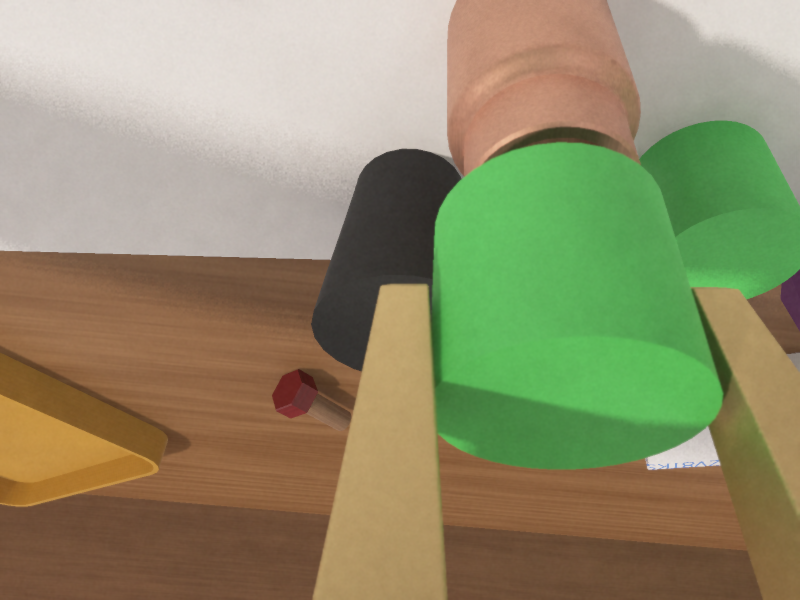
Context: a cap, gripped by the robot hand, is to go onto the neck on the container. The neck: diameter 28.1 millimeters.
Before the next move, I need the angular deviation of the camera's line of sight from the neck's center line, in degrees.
43
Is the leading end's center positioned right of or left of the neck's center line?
left
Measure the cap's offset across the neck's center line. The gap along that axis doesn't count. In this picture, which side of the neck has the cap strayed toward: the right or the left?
It has strayed toward the left.
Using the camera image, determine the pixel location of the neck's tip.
(551, 196)
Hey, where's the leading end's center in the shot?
(545, 232)
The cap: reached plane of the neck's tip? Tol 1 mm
no
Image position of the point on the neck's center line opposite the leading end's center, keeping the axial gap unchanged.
(557, 236)
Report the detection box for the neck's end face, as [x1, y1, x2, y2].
[469, 126, 638, 252]
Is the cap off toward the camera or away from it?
toward
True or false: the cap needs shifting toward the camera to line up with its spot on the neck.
False
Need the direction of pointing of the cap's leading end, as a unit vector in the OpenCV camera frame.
[0.07, -0.79, 0.61]
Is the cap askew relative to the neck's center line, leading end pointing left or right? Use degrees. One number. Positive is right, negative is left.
1
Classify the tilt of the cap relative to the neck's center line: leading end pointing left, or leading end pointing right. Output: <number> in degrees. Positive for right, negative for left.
1
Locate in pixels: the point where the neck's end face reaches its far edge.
(559, 250)
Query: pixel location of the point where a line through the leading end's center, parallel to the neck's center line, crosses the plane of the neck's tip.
(539, 192)
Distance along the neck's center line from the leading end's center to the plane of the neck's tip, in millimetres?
9 mm
